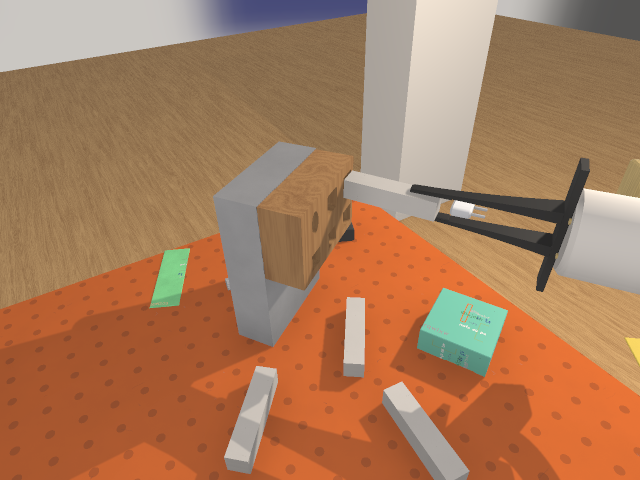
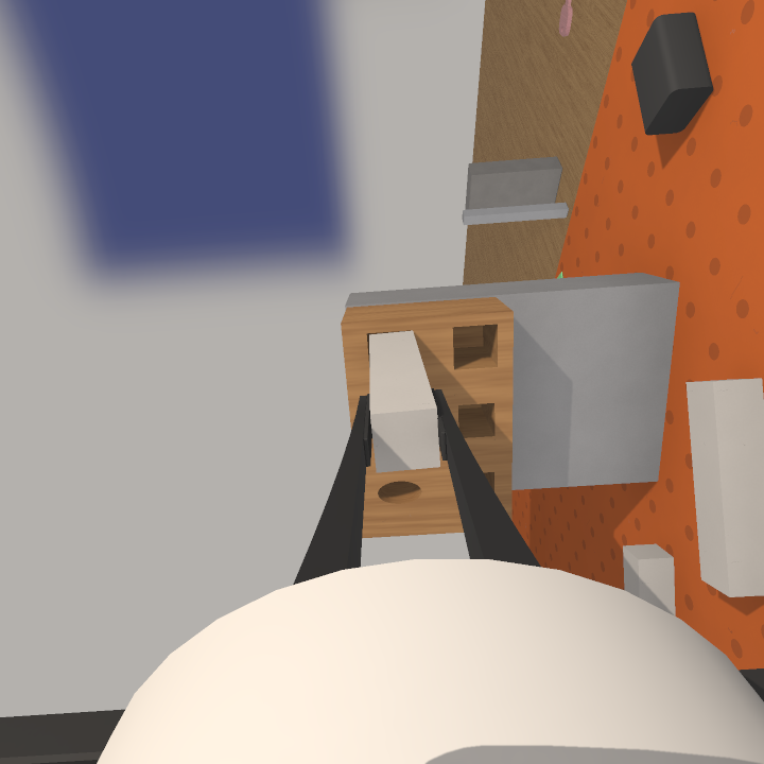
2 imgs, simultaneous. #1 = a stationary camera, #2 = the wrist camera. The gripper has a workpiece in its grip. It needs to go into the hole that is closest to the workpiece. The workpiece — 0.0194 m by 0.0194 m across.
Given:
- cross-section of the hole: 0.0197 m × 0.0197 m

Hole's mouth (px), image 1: [347, 182]
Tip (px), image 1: [347, 184]
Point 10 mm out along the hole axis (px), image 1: [357, 184]
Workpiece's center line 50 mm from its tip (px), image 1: [398, 196]
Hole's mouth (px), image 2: [390, 353]
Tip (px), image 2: [392, 353]
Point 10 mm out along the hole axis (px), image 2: [390, 359]
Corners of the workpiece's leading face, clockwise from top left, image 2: [369, 334], [412, 330], [415, 371], [373, 375]
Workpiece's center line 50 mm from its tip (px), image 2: [399, 394]
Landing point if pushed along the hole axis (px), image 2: [392, 352]
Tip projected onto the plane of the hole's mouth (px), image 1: [347, 183]

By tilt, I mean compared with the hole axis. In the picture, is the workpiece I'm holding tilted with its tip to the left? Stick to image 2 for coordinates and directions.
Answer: Yes

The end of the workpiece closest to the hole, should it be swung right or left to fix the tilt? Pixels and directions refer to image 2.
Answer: It should be swung right.

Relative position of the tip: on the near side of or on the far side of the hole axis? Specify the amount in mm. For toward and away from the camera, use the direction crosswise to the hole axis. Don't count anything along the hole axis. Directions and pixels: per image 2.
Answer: 0 mm

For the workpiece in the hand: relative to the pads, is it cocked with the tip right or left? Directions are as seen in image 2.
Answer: Left

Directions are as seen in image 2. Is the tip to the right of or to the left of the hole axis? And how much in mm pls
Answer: Right, 1 mm

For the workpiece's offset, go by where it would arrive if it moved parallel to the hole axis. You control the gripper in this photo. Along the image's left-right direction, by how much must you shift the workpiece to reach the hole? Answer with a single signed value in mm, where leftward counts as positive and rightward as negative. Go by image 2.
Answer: +1 mm

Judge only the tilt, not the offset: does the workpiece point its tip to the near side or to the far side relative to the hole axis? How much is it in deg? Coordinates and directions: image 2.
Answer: Near side, 2 degrees

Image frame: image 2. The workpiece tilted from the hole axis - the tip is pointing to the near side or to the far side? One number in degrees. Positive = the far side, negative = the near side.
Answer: -2
